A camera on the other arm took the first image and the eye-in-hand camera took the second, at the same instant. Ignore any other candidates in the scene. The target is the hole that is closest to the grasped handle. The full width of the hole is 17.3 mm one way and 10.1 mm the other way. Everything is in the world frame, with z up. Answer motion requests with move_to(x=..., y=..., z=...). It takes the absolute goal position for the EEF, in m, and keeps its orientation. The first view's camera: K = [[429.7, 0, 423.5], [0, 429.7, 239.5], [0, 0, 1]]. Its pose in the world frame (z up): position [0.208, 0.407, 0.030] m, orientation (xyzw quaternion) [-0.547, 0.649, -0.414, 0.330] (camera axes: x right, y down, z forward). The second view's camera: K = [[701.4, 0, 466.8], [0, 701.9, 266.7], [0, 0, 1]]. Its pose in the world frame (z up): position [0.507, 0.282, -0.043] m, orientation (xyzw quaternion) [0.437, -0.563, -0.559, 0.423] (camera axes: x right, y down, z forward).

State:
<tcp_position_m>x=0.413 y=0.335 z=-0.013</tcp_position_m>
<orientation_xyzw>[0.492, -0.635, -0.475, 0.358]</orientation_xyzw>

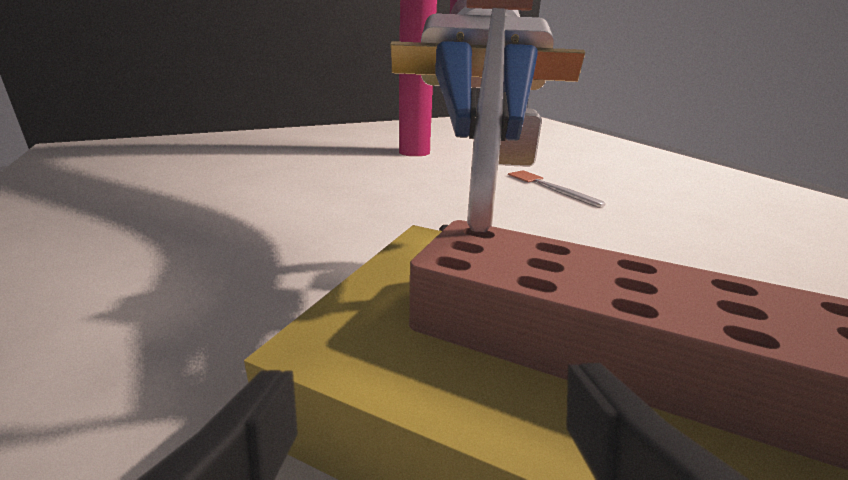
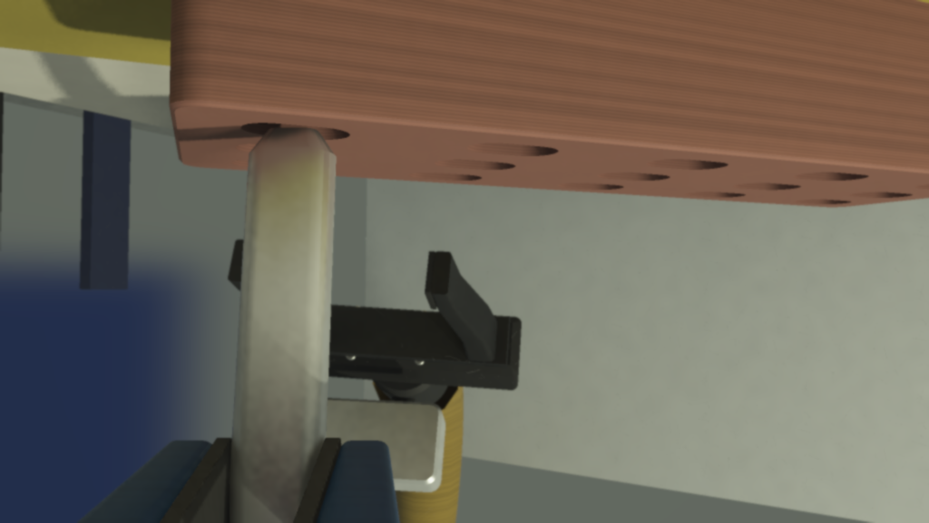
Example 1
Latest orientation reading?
[0.492, -0.635, -0.475, 0.358]

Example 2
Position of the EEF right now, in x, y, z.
x=0.413 y=0.335 z=-0.013
